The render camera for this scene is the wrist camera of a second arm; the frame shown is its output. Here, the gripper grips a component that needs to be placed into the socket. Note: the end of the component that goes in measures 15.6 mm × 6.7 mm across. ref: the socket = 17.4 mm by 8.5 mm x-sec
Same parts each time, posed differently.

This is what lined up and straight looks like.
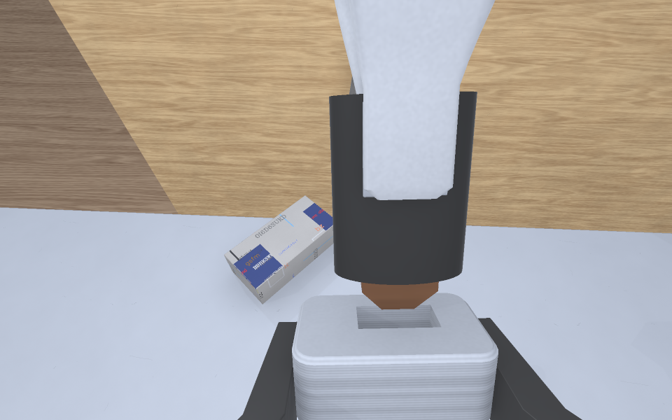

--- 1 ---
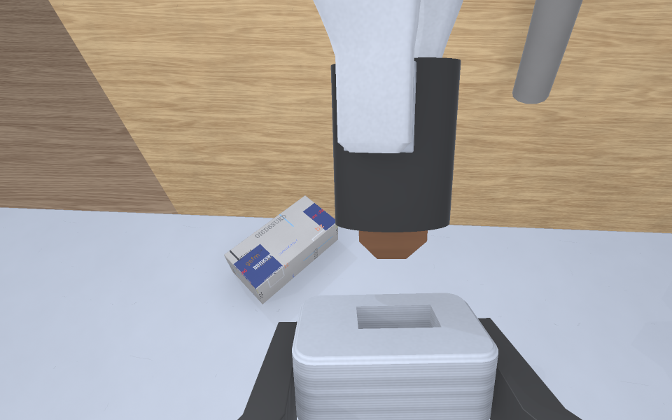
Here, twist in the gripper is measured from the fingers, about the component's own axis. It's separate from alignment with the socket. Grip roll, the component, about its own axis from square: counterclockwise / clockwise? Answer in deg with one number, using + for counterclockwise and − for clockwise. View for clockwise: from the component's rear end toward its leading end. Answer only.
25

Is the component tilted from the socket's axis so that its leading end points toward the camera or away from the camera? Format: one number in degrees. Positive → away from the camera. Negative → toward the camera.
0

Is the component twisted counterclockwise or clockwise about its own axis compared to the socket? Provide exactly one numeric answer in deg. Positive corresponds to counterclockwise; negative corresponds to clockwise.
-3
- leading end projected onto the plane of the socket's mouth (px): (390, 291)
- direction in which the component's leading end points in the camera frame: [0.03, 0.96, 0.27]

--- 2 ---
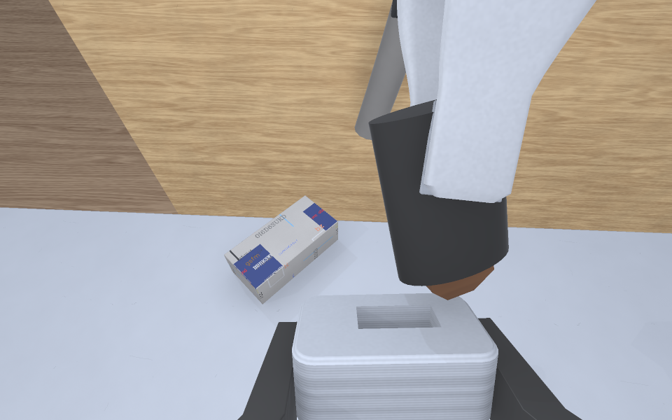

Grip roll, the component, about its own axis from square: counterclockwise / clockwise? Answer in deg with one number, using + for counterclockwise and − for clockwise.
12

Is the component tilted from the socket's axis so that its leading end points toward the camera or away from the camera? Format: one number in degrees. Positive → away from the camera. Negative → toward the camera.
10

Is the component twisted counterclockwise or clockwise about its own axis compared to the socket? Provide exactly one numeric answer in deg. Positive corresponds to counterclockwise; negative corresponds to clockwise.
14
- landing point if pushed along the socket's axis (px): (456, 299)
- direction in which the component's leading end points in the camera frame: [0.23, 0.90, 0.37]

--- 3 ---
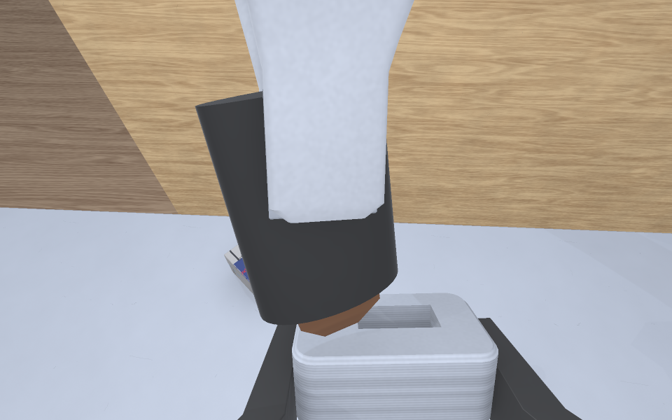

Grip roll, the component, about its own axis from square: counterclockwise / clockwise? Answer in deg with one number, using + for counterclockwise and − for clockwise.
8

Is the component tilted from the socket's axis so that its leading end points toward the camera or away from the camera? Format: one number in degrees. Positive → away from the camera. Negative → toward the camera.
9

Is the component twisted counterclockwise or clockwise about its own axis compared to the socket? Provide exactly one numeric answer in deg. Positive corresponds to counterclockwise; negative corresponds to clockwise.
22
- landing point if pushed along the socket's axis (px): (339, 342)
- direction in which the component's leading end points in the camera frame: [0.15, 0.90, 0.41]

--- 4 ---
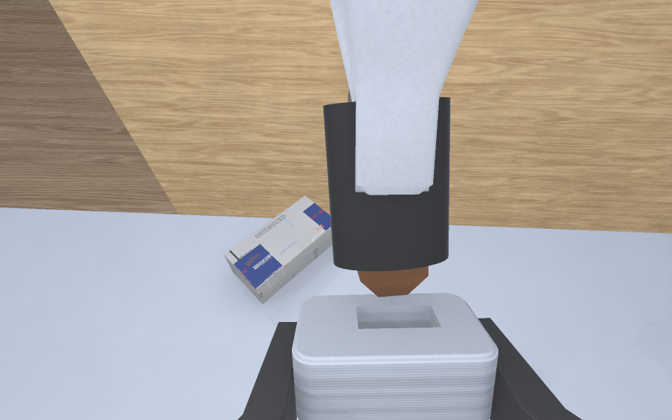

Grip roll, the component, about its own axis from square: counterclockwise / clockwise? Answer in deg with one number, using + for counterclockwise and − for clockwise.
4

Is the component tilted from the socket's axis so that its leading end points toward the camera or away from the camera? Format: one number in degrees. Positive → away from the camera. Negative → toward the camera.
-3

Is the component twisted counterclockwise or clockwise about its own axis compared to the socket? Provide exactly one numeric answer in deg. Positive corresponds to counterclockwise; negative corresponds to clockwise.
4
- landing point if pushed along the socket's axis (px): (391, 299)
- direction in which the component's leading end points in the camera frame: [0.06, 0.97, 0.22]

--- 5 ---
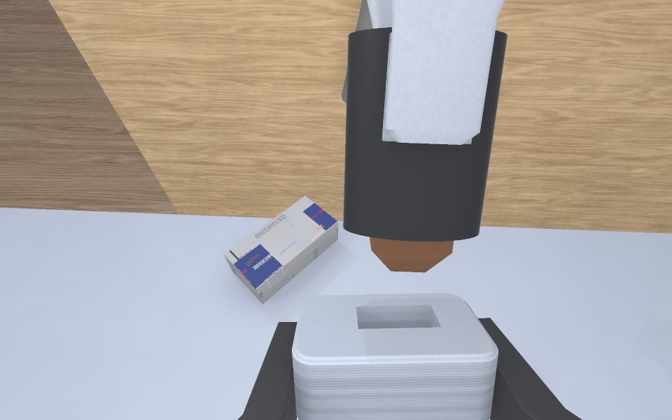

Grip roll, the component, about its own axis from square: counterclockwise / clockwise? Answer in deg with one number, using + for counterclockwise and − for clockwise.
-4

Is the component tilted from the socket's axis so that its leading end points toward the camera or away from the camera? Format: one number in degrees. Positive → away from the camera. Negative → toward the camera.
-1

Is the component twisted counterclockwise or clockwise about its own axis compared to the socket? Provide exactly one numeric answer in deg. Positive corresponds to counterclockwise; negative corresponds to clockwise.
-2
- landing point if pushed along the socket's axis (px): (405, 319)
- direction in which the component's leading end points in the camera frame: [-0.02, 0.96, 0.27]

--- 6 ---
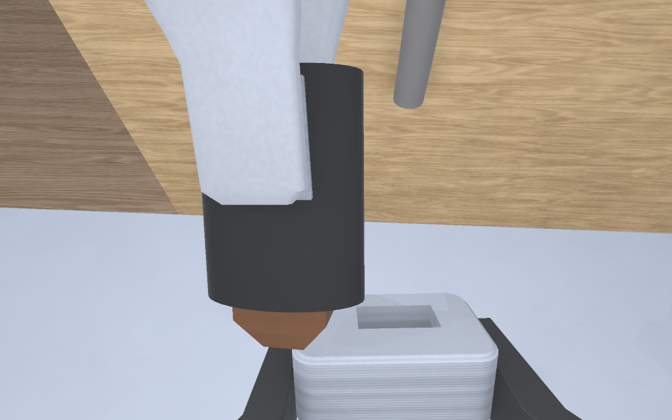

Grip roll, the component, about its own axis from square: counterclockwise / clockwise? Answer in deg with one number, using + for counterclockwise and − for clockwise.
0

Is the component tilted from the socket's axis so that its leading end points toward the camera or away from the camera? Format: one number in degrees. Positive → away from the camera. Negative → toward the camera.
-9

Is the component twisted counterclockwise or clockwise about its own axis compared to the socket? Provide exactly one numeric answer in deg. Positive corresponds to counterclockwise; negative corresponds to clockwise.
-10
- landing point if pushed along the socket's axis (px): (288, 371)
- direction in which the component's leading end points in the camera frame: [0.02, 0.99, 0.12]

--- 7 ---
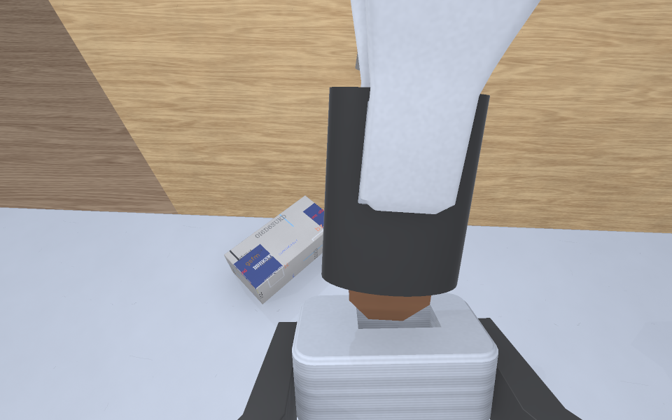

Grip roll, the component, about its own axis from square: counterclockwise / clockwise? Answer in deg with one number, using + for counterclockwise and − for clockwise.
-1

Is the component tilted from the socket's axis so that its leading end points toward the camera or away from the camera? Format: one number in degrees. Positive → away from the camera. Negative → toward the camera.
0

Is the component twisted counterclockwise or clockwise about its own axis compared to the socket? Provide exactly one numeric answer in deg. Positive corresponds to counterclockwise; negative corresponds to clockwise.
0
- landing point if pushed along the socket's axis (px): (384, 328)
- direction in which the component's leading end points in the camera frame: [-0.05, 0.96, 0.29]
